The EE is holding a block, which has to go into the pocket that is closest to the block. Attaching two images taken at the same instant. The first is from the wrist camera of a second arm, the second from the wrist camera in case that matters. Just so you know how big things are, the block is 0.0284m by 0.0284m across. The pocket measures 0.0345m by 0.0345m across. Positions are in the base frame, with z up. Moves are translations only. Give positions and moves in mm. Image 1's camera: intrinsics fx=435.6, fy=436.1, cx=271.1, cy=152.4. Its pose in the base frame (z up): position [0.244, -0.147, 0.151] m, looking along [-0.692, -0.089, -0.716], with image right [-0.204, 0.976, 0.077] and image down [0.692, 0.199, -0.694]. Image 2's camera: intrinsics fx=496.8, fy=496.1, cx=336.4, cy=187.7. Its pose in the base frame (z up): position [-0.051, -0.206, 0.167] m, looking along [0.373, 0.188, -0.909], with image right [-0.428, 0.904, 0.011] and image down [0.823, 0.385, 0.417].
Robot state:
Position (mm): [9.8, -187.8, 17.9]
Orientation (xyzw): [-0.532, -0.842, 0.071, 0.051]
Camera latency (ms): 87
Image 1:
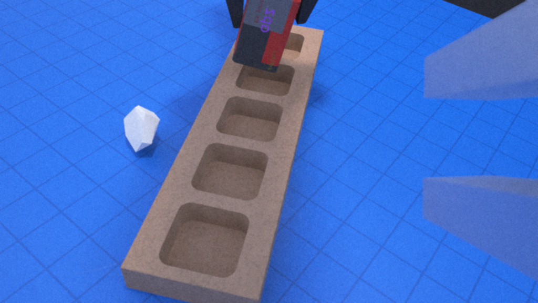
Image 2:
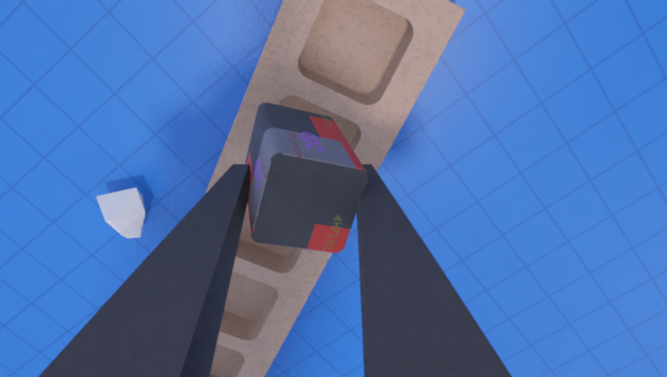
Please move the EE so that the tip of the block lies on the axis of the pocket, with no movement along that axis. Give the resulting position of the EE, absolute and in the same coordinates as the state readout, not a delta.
[12.1, -179.8, 17.9]
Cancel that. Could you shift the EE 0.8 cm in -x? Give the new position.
[1.8, -187.8, 17.9]
